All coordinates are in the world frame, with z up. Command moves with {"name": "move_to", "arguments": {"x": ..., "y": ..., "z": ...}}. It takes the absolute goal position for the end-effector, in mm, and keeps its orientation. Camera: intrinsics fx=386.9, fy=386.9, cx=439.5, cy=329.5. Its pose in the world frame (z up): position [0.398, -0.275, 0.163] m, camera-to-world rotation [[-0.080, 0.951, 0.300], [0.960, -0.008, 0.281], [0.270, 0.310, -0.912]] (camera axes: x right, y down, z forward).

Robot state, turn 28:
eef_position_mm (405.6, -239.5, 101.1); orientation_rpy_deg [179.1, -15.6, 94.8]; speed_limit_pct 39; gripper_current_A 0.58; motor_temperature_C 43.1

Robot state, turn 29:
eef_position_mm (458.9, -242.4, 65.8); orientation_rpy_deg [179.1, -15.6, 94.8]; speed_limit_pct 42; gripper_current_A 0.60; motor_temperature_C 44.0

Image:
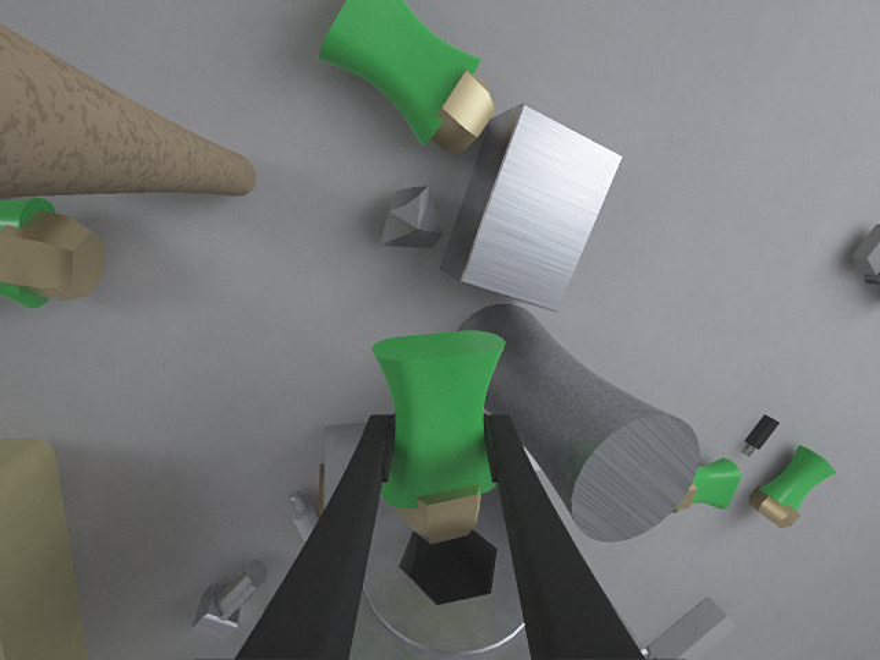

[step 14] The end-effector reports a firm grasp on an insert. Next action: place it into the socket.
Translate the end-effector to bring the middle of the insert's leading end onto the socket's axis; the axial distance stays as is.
{"name": "move_to", "arguments": {"x": 458.9, "y": -240.9, "z": 73.5}}
